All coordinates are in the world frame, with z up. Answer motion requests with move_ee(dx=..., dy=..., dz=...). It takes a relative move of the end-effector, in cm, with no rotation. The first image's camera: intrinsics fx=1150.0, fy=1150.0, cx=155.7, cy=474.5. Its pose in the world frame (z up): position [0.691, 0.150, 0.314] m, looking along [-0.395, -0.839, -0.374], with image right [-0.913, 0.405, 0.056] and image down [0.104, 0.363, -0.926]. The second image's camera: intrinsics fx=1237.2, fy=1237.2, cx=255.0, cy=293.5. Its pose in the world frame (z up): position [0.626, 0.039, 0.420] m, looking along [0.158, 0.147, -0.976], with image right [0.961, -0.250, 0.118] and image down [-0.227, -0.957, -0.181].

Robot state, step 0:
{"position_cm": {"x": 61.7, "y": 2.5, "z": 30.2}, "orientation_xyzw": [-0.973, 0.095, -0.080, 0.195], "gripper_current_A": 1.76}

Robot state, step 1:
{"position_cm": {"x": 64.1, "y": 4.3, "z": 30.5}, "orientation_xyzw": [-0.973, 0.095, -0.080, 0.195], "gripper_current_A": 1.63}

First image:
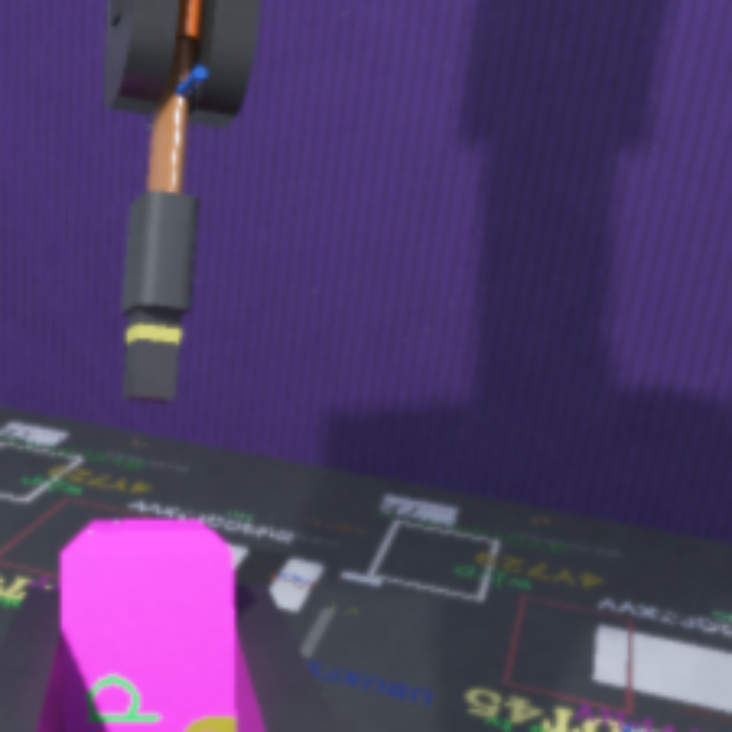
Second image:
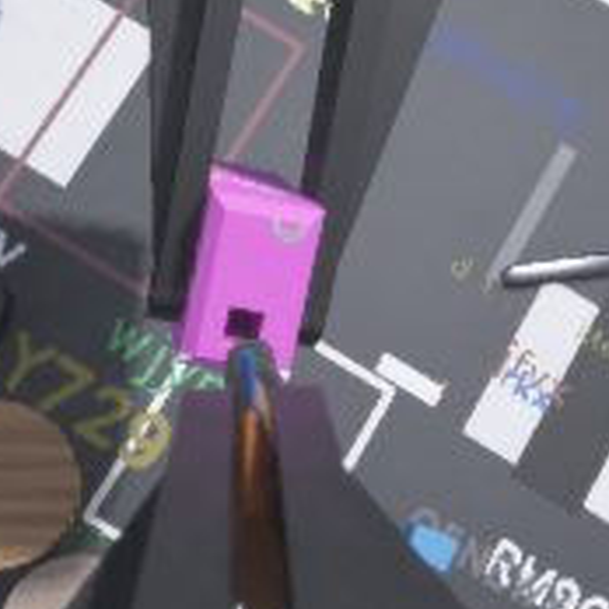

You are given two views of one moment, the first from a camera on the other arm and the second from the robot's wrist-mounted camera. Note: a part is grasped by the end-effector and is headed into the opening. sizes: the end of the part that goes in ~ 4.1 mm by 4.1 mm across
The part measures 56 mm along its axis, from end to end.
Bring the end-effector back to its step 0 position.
move_ee(dx=-2.4, dy=-1.8, dz=-0.3)
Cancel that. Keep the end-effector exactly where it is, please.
move_ee(dx=0.0, dy=0.0, dz=0.0)
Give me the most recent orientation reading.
[-0.973, 0.095, -0.080, 0.195]
